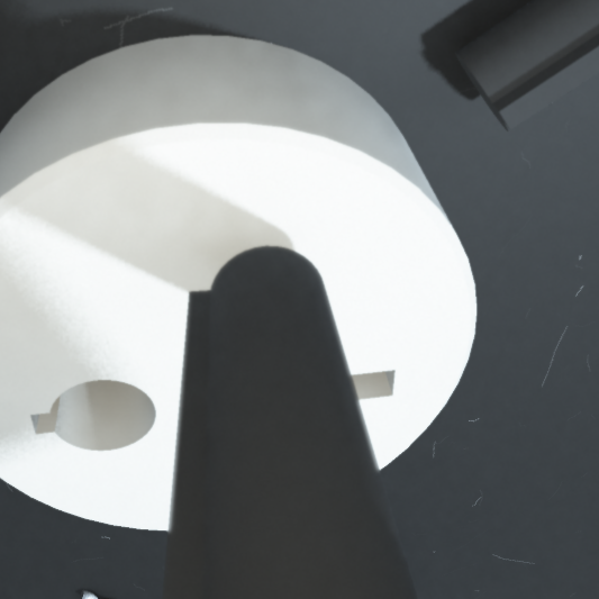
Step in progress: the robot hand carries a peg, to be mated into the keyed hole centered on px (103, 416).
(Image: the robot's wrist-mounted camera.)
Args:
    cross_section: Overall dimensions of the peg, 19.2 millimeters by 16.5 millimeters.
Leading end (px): (268, 299)
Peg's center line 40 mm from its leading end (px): (294, 499)
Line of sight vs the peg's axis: 27°
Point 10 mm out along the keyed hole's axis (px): (98, 467)
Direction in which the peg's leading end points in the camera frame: [-0.12, -0.32, 0.94]
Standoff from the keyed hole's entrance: 7.2 mm
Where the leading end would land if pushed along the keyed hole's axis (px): (262, 267)
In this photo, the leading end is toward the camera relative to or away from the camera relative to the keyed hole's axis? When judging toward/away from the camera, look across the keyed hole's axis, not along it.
Toward
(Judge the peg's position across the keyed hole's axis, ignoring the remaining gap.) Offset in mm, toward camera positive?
29.6 mm
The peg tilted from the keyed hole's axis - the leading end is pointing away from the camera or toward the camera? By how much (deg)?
Away, 14°
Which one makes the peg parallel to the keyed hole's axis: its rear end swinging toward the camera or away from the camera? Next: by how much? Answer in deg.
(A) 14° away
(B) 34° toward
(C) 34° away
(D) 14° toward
A
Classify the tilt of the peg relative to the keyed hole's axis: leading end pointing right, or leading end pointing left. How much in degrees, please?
Right, 3°
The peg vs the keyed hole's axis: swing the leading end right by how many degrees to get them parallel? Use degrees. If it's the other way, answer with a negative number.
-3
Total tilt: 14°
